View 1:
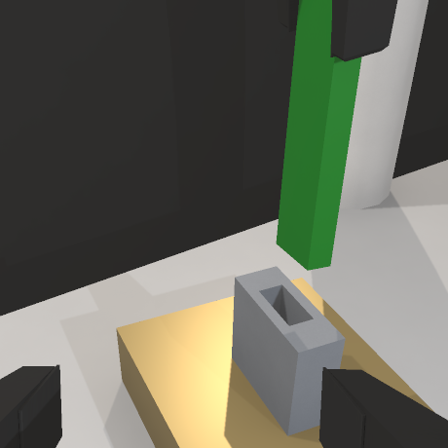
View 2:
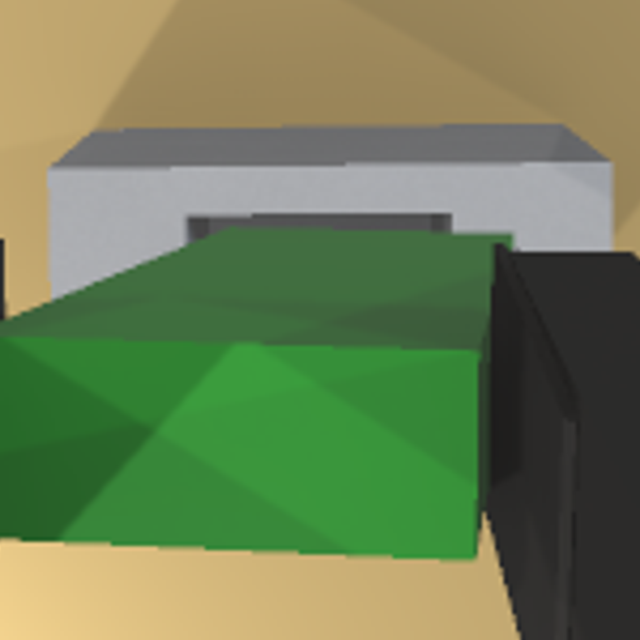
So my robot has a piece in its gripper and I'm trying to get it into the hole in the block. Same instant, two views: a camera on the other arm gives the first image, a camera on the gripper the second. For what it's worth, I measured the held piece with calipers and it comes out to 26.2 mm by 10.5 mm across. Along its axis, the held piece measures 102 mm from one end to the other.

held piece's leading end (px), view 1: (302, 254)
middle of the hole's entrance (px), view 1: (285, 304)
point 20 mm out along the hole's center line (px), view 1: (289, 267)
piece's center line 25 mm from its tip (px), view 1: (309, 197)
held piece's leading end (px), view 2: (369, 286)
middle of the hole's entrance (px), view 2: (319, 271)
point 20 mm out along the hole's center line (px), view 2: (319, 300)
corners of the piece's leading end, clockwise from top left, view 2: (230, 227), (513, 233), (511, 347), (229, 338)
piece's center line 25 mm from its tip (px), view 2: (346, 310)
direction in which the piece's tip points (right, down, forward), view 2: [0.17, -0.02, 0.99]
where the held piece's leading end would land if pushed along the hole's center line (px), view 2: (364, 246)
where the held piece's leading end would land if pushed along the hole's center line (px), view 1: (295, 309)
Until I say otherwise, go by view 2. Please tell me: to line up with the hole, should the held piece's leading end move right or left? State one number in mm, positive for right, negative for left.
-5
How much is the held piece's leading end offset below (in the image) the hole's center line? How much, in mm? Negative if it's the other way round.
-3
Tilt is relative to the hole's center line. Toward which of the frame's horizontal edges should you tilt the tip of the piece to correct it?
Toward the top edge
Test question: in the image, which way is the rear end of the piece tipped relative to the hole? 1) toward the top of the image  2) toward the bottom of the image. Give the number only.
1
